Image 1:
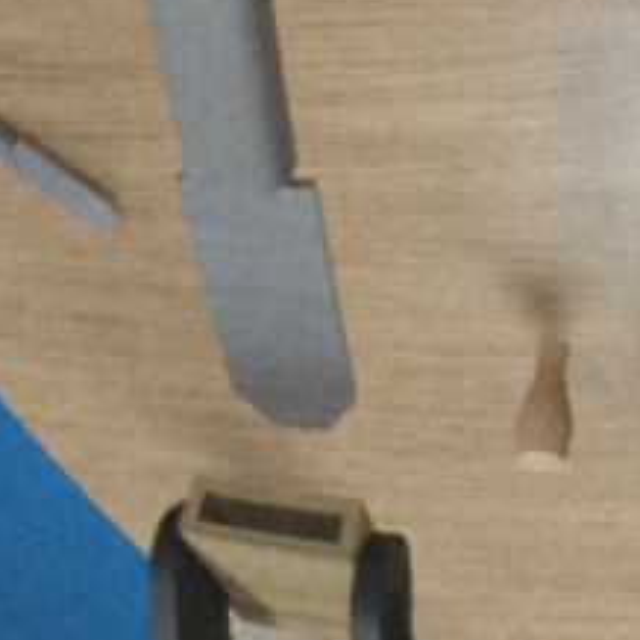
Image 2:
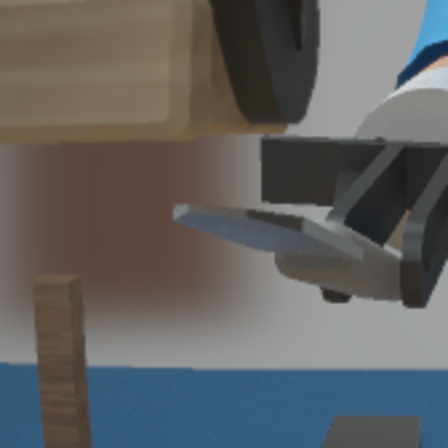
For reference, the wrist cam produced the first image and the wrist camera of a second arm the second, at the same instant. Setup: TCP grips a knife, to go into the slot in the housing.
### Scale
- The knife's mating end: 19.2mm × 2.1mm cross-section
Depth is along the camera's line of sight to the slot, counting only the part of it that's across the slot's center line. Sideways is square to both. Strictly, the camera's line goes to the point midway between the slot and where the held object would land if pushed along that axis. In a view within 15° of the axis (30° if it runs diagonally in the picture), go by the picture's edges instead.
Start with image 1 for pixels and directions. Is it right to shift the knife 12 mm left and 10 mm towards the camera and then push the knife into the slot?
Not yet. Tilt the knife's rear end 7 deg left and 8 deg towards the camera, pivoting on its leading end. Roll it 4 deg clockwise, as seen from its rear end. Then make that move, and guide it straight in.

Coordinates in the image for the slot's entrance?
(269, 516)

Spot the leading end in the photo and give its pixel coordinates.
(304, 426)

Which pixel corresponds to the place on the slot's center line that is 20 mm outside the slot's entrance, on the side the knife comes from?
(233, 455)

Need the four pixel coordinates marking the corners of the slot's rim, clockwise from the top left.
(205, 488), (345, 511), (338, 544), (196, 520)

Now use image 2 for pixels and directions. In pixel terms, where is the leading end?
(217, 210)

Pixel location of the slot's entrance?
(183, 92)

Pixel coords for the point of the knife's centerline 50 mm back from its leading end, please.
(313, 250)

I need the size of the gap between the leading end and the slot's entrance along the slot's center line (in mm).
4 mm

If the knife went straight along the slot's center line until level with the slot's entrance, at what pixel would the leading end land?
(206, 211)

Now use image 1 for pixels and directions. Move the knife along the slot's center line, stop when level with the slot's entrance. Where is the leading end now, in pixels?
(309, 437)

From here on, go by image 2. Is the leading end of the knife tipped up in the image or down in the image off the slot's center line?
up

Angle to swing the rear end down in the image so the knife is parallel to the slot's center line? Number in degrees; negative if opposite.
-11

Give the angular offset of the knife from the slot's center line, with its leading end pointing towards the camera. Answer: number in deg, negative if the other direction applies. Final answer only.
-1
